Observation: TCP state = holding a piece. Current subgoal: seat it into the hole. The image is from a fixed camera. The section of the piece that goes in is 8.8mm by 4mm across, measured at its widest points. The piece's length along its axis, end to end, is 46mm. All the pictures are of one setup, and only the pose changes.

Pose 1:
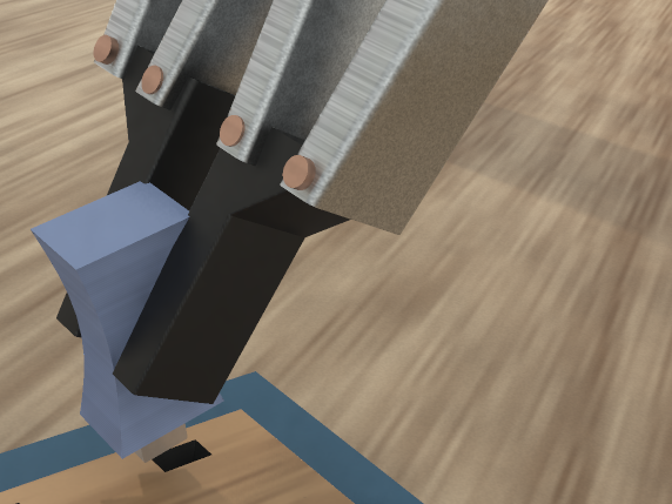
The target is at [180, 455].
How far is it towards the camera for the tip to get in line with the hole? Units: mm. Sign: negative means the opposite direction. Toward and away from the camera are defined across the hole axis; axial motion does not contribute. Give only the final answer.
-2.5

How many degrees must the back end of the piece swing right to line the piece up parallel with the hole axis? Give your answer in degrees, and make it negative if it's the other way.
12

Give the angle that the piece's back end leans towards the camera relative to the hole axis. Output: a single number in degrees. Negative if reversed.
9

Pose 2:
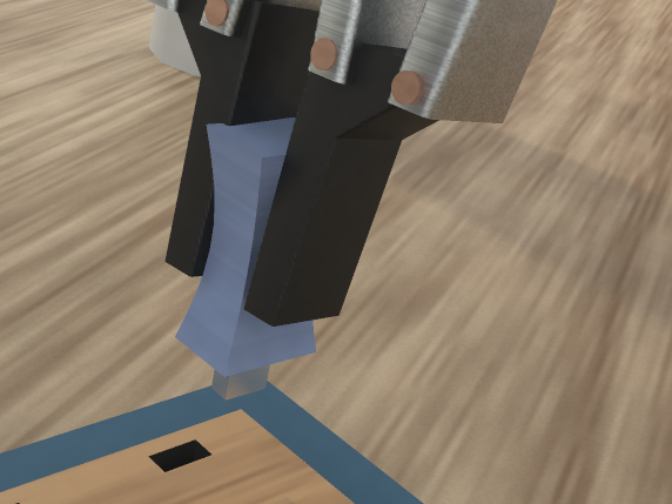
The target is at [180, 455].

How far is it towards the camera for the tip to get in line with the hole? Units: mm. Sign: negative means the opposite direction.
1.3

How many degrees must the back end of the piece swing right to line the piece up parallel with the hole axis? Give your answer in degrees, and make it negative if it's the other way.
-2

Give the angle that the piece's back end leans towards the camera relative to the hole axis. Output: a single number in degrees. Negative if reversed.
-2

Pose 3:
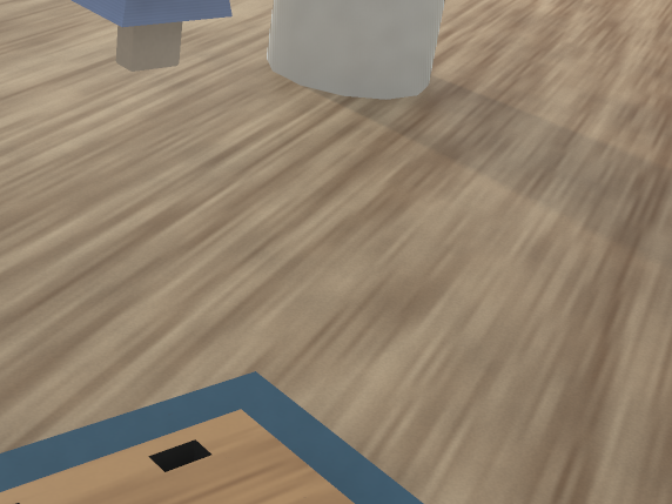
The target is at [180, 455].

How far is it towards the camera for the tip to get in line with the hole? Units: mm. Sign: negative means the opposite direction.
6.3

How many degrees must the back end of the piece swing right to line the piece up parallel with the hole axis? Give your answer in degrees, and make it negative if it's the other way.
0

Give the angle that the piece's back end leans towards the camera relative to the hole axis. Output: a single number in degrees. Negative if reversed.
1

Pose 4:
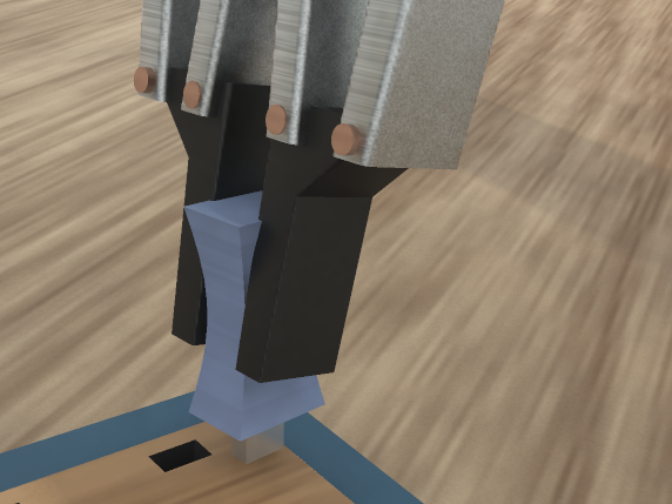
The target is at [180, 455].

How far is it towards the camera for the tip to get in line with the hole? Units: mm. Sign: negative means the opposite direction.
2.7

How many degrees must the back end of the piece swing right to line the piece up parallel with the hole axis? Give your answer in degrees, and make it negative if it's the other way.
7

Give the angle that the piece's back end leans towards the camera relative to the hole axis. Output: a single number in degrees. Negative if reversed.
-6

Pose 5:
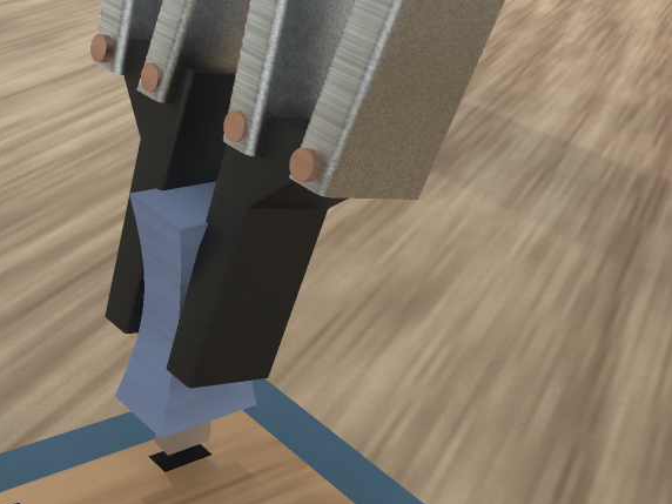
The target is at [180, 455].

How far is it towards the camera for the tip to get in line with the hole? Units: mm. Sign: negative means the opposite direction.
0.0

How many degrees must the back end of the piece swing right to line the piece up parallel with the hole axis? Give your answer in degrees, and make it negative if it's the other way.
0

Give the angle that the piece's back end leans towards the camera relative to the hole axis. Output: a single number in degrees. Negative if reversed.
0

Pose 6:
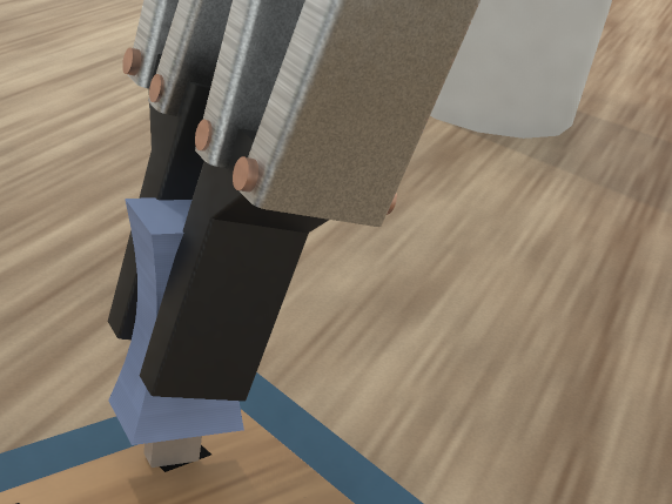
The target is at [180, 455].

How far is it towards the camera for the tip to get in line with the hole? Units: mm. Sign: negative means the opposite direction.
-1.4

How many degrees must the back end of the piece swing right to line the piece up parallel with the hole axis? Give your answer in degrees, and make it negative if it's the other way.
0

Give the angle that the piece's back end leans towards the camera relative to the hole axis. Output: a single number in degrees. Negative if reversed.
-2

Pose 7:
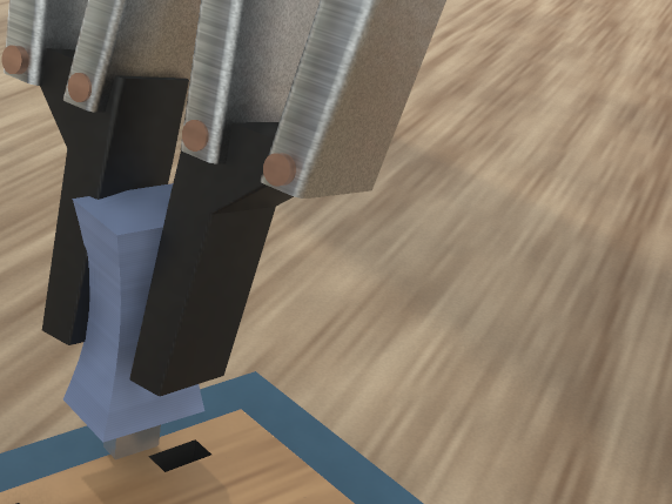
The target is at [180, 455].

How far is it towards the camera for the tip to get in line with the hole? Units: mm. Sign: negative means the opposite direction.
1.3

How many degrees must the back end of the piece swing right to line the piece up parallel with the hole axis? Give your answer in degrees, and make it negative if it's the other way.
0

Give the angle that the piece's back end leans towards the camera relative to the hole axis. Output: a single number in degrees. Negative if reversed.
0

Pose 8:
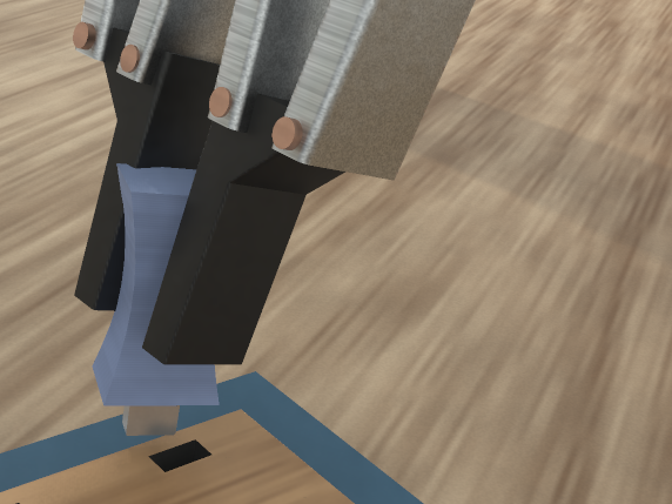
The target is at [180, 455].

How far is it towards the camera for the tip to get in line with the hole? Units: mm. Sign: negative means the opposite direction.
3.2

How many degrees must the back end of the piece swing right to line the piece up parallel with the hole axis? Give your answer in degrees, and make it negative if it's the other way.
-3

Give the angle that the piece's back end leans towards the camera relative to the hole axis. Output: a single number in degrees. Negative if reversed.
-5
